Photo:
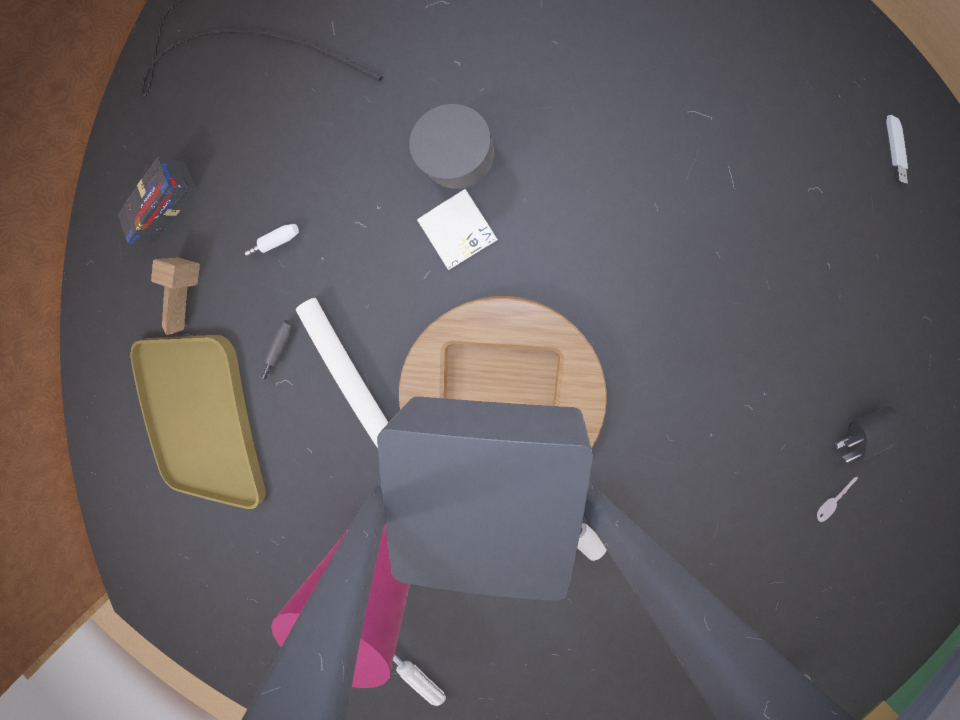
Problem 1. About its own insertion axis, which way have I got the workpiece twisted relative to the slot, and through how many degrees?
Counterclockwise, through 2 degrees.
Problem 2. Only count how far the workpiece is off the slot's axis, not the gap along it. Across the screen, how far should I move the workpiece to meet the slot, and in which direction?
2.1 mm to the left
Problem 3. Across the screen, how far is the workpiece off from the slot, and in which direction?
2.1 mm to the right
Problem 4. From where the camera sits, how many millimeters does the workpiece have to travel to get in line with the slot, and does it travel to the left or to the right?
2.1 mm, to the left
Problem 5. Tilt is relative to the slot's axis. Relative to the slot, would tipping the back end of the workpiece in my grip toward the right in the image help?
Yes
